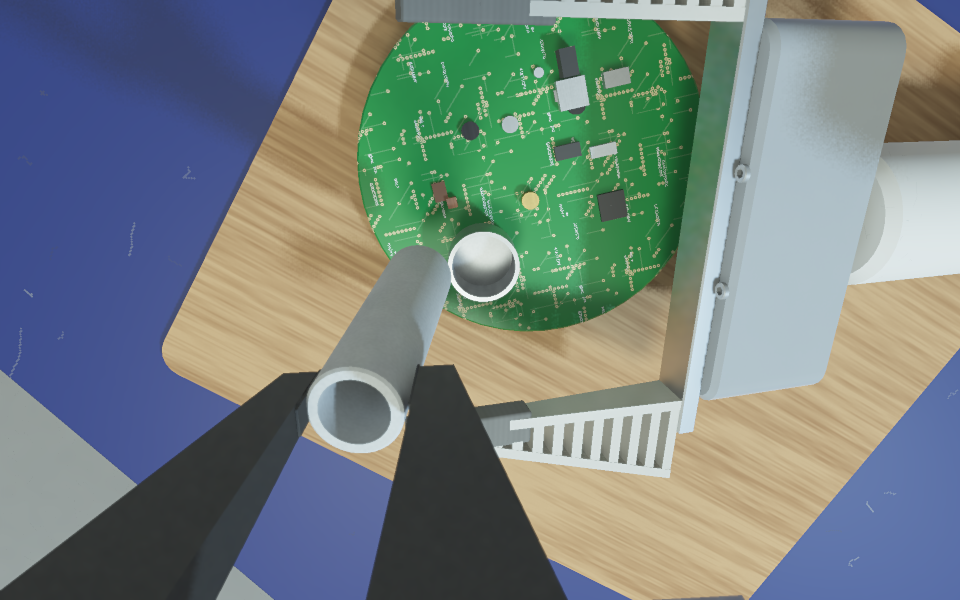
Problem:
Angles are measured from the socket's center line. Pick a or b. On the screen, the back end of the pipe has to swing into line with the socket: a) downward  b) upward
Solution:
b

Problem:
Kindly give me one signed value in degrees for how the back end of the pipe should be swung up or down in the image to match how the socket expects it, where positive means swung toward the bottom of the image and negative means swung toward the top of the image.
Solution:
-5.4°

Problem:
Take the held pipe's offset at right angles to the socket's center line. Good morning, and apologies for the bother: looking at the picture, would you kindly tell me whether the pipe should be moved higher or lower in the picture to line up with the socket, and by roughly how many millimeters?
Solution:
Lower, by 2.7 mm

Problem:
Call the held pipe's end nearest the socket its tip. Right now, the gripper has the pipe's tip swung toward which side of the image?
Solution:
Right

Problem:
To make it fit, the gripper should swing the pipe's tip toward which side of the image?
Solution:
Left

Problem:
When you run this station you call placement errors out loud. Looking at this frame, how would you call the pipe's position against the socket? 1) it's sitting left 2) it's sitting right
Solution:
1

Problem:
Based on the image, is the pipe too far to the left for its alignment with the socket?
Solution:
Yes
